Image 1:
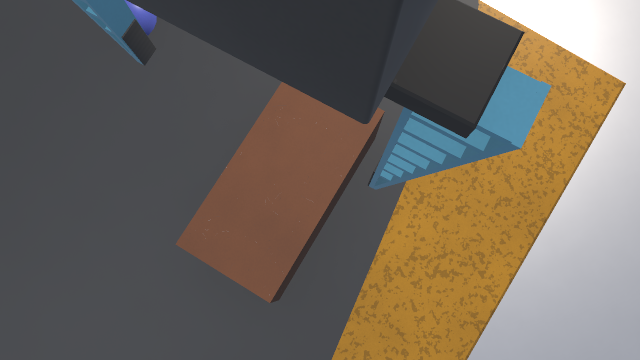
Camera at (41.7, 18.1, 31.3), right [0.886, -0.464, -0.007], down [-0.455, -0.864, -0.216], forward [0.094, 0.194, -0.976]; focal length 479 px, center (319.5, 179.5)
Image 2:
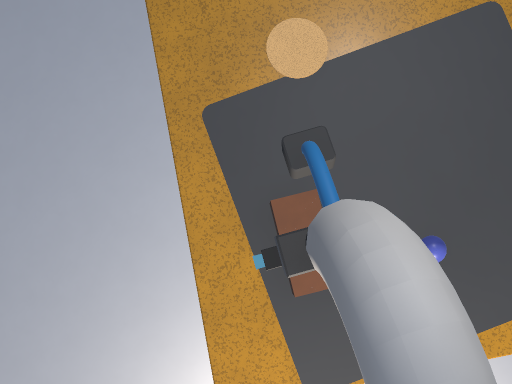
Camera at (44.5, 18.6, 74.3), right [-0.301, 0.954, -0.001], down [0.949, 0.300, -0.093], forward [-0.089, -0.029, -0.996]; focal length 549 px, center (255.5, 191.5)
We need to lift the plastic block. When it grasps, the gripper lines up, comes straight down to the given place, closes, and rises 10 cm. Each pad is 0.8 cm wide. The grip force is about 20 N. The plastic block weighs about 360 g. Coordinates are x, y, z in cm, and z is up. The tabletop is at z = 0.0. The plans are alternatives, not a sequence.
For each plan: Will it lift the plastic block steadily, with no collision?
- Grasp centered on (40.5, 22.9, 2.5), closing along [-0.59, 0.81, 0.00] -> Yes
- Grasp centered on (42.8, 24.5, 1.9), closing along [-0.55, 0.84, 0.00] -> Yes
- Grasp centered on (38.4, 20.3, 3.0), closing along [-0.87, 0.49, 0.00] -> No
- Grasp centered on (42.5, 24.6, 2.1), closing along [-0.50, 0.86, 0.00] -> Yes
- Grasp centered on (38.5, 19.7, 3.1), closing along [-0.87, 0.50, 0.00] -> No
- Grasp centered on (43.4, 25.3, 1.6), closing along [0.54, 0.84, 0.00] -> No
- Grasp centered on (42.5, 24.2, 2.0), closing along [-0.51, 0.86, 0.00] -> Yes
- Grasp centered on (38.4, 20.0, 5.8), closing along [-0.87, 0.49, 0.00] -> No
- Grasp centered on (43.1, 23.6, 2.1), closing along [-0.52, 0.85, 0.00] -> Yes
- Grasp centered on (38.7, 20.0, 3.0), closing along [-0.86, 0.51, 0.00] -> No
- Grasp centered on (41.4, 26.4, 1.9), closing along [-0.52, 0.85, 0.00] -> No
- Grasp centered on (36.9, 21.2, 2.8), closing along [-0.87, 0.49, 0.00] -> No
